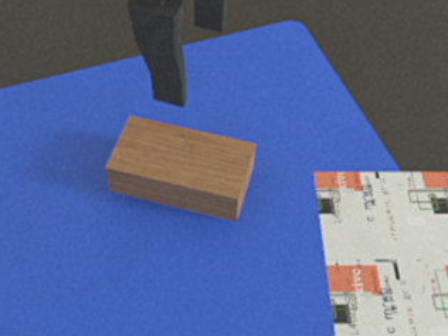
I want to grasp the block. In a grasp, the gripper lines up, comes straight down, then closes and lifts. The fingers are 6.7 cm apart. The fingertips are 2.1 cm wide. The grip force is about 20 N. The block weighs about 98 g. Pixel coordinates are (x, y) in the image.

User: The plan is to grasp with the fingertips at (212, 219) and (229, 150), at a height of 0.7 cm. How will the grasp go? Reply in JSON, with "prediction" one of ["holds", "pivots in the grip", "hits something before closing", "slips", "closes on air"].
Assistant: {"prediction": "holds"}
